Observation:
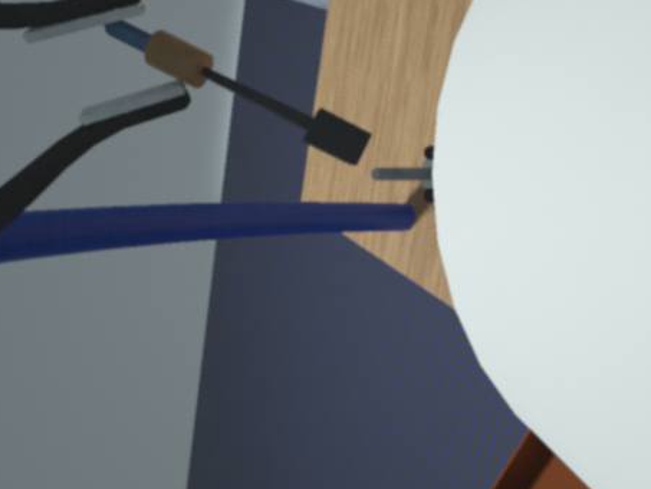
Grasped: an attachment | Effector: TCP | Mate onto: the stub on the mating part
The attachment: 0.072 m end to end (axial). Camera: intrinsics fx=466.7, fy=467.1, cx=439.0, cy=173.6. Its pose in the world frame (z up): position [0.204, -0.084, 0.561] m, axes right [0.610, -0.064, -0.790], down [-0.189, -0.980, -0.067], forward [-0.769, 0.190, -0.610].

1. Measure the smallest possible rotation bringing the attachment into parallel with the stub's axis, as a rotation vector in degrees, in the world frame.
[23, -6, 8]

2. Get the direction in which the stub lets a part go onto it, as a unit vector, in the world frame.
[0.32, 0.00, -0.95]

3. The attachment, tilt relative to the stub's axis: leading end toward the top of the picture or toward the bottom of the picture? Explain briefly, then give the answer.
Leading end at [360, 150]
50 mm back along its center line: [197, 68]
If it were straight, that would be at [178, 146]
The difference has a component of 78.8 px toward the top of the picture
At about 3.65 px/mm, that's 78.8 / 3.65 = 21.6 mm
Its rear end leans asin(21.6 / 50) = 26° that way, so its leading end points toward the bottom of the picture
So: down

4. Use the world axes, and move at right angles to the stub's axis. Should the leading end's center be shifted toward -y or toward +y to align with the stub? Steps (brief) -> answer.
Move toward the bottom of the picture ≈ 7.5 mm, along [-0.21, -0.97, -0.08]
Move further from the camera ≈ -0.1 mm, along [-0.92, 0.23, -0.31]
y: 7.5 × -0.97 + -0.1 × 0.23 = -7.3 mm
So: -y

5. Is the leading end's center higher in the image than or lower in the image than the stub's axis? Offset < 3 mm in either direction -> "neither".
higher

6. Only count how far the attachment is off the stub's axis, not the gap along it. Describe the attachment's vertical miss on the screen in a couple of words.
Too far up

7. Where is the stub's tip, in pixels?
[373, 174]

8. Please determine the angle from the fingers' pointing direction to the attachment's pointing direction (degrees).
48 deg

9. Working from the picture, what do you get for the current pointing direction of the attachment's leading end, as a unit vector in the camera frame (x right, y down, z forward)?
[0.84, 0.43, 0.32]

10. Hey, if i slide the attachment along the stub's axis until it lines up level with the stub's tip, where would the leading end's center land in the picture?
[373, 150]
